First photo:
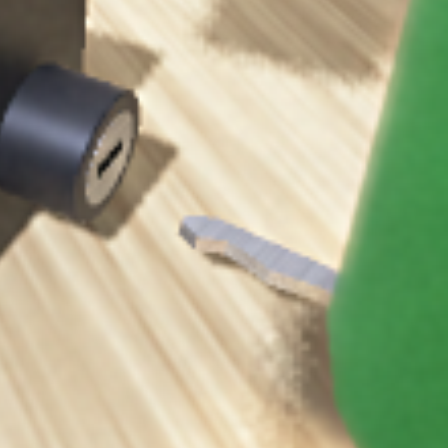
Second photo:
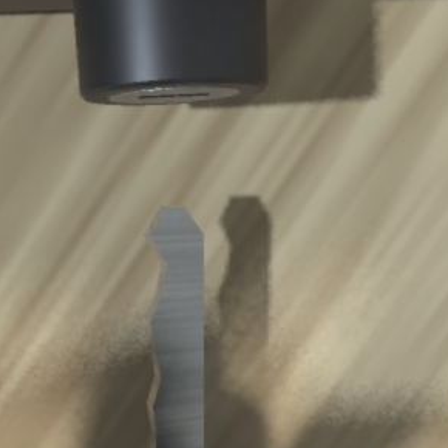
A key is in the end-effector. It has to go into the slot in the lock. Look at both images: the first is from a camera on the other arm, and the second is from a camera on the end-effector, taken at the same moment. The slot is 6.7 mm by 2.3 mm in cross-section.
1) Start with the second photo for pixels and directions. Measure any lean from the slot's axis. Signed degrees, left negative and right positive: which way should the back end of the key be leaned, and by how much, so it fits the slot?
+3°
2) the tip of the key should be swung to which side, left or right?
left
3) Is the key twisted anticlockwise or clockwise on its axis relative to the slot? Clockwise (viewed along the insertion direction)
clockwise
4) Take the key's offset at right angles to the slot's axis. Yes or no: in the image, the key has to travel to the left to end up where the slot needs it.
No
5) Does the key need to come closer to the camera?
Yes.
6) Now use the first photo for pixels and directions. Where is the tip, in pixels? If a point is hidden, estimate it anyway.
(183,224)
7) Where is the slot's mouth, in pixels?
(109,158)
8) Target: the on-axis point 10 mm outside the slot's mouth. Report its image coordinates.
(185,187)
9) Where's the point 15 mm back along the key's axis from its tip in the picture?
(300,276)
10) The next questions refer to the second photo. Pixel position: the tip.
(172,205)
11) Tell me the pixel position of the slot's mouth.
(174,95)
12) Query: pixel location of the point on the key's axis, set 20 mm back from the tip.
(173,391)
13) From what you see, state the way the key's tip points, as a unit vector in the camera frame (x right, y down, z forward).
[-0.01, -0.98, -0.18]
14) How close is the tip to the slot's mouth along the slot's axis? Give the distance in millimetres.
10.4 mm
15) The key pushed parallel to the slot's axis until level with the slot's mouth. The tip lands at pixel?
(166,102)
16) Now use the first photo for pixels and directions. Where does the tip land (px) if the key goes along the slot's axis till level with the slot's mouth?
(106,193)
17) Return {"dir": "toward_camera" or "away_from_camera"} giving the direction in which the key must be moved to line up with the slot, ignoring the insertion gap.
{"dir": "toward_camera"}
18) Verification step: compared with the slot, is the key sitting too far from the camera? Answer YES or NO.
YES
